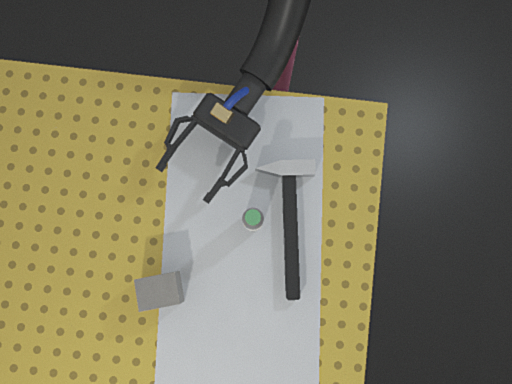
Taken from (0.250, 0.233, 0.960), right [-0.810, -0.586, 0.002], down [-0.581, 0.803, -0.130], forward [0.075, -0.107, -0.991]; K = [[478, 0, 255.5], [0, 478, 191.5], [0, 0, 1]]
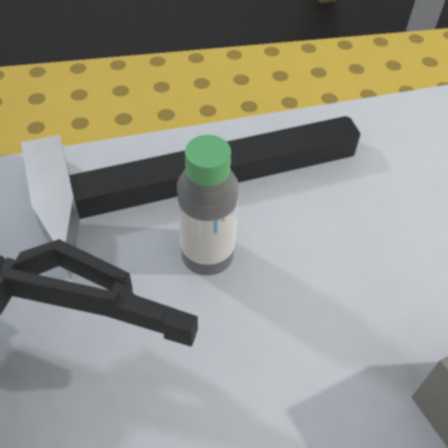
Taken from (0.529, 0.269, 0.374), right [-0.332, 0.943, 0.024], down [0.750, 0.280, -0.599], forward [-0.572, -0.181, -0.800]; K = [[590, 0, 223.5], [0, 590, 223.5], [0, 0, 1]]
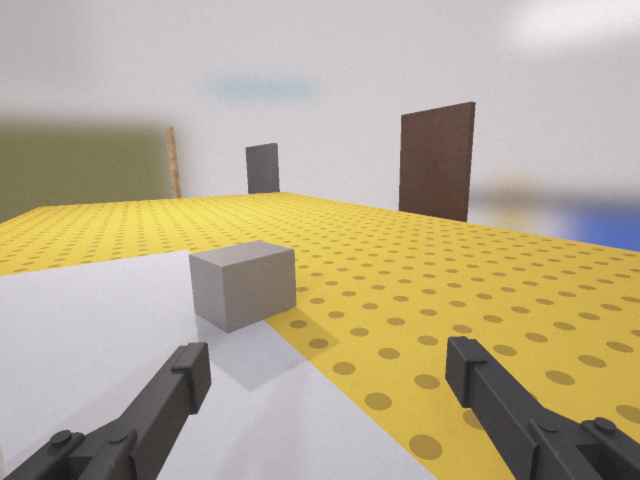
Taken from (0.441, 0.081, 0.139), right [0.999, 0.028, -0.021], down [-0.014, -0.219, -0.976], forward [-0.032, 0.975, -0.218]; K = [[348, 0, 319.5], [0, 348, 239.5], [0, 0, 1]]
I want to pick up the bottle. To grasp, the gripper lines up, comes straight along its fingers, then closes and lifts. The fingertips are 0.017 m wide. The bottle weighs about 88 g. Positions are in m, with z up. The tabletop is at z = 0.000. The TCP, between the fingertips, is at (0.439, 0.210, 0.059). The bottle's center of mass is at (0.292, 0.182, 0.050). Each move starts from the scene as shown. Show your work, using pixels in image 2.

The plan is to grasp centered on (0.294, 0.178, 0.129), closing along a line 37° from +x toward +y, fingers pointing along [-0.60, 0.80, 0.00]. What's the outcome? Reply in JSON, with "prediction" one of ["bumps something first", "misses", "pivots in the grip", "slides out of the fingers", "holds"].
Open fingertips: (180, 77) and (225, 190)
Their height above the table: 0.129 m
Way in: clear.
Between the pads: nothing. They close 0.009 m to the side of it.
Answer: {"prediction": "misses"}

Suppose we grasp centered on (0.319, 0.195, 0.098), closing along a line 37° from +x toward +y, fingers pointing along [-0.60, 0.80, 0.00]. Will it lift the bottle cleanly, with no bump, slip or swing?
Open fingertips: (191, 145) and (237, 267)
Their height above the table: 0.098 m
Way in: clear.
The fingers overlap it by 0.009 m from their tips.
They only catch its edge, so the first finger pushes it aside.
Answer: No

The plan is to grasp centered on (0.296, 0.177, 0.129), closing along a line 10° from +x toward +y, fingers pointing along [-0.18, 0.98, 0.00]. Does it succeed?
Open fingertips: (180, 194) and (212, 78)
Their height above the table: 0.129 m
Way in: clear.
Between the pads: nothing. They close 0.009 m to the side of it.
Answer: No.
